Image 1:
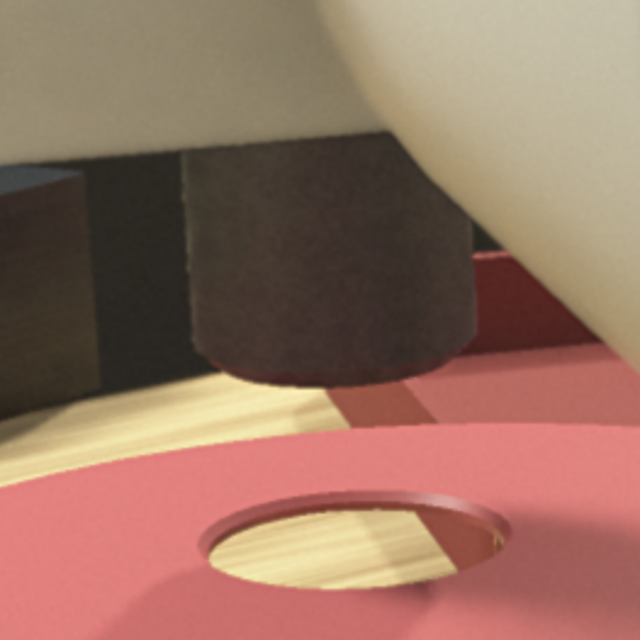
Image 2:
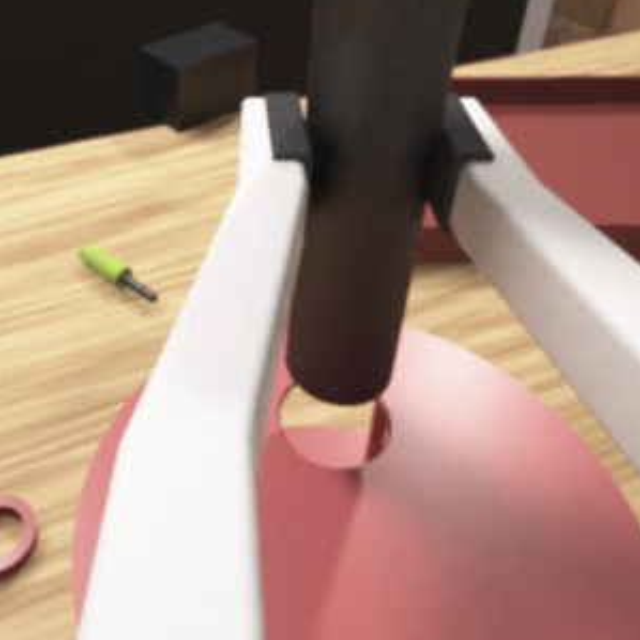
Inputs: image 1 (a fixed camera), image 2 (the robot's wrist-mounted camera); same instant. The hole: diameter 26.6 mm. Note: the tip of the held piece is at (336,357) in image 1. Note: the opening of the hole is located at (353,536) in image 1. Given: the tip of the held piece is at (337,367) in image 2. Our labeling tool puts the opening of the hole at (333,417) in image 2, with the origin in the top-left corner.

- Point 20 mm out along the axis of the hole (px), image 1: (339,320)
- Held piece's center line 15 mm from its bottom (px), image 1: (326,193)
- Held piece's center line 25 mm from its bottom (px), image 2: (348,289)
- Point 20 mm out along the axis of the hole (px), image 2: (341,361)
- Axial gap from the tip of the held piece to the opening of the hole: 16.4 mm
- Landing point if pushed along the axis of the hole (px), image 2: (331,412)
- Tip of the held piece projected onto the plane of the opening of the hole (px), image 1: (347,532)

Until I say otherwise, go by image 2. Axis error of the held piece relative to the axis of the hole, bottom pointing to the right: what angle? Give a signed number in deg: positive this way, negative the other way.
0

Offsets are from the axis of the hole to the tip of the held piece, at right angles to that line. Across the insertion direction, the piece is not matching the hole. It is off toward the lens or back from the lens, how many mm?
Back from the lens, 1.1 mm.

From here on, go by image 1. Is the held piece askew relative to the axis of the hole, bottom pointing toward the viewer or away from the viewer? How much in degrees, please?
0 deg
